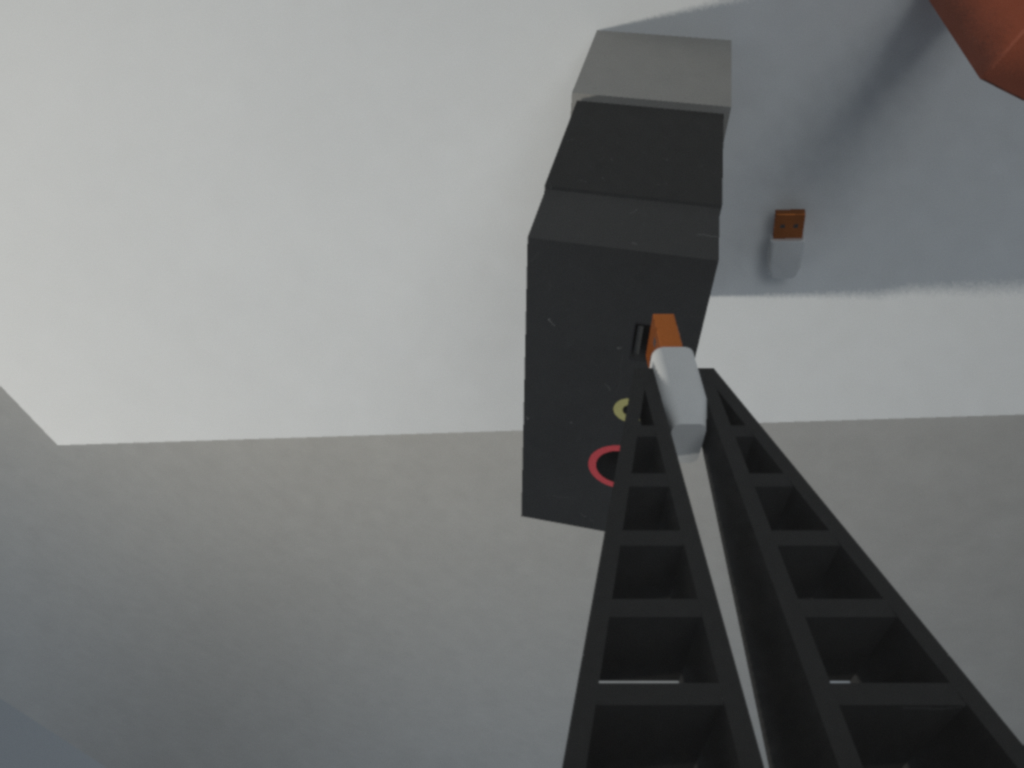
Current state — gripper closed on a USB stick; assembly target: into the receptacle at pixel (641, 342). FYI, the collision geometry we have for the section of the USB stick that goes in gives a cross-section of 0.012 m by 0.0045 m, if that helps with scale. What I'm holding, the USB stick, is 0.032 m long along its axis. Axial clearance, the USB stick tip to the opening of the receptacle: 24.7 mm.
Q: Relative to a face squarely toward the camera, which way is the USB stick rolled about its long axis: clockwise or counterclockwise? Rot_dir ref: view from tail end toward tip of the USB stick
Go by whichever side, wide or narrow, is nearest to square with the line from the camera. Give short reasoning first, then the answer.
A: Across its tip, its midline runs from (649,335) to (669,335)
Square to the camera, that would run from (649,337) to (669,332)
So it's rolled about 18° clockwise
Final answer: clockwise

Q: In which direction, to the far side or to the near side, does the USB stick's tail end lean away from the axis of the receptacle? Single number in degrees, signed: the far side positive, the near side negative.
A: 0

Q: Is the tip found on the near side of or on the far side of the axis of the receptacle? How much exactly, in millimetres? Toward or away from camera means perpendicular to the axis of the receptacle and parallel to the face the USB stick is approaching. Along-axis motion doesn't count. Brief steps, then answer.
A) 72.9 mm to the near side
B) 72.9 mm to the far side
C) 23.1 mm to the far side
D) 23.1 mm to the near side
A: Tip at (659,335), receptacle at (641,342)
Gap along the axis ≈ 24.7 mm
Pushed straight in, it lands at (666,270)
Its miss has a component of 73.6 px to the near side
Scale that way ≈ 3.19 px/mm
Offset = 73.6 / 3.19 = 23.1 mm
Final answer: D

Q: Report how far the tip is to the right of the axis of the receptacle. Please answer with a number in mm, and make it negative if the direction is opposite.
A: 3.9

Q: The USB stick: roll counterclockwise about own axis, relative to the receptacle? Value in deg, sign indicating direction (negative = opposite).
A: 0

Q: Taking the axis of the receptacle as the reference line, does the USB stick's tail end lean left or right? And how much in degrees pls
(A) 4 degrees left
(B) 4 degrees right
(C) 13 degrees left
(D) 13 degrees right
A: D

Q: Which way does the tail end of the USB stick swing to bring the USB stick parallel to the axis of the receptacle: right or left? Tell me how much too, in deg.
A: left, 13 degrees

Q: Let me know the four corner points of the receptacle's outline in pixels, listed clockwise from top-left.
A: (635,323), (653,325), (647,361), (630,358)

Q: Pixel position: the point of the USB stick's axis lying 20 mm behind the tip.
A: (674,399)

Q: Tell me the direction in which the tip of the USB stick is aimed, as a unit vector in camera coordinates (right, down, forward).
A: [0.00, -0.68, 0.73]

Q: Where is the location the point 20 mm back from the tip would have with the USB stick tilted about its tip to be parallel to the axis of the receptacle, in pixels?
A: (652,398)

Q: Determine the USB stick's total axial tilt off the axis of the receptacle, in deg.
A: 13 degrees
